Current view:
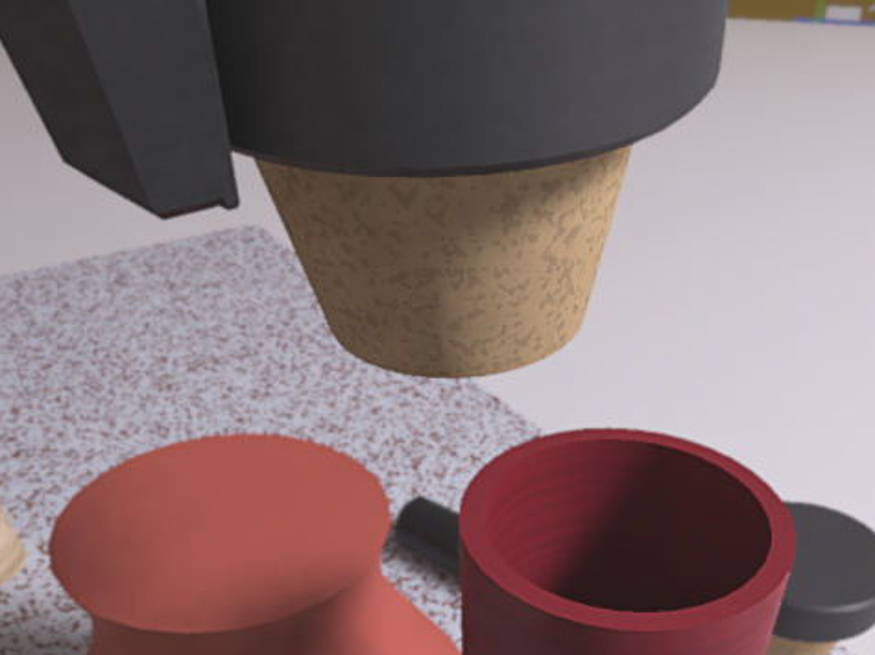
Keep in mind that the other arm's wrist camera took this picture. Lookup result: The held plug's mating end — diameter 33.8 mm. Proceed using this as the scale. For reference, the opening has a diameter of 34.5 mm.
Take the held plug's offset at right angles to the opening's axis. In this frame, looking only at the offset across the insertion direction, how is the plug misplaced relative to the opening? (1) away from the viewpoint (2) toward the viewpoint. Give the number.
1
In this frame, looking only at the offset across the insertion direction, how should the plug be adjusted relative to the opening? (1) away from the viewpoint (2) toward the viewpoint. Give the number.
2
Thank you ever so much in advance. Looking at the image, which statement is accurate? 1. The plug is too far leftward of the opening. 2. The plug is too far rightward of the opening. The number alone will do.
1
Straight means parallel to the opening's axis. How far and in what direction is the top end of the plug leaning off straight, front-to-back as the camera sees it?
4° toward the camera
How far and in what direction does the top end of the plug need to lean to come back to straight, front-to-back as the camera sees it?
4° away from the camera
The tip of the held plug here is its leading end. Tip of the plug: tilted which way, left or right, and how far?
3° to the right
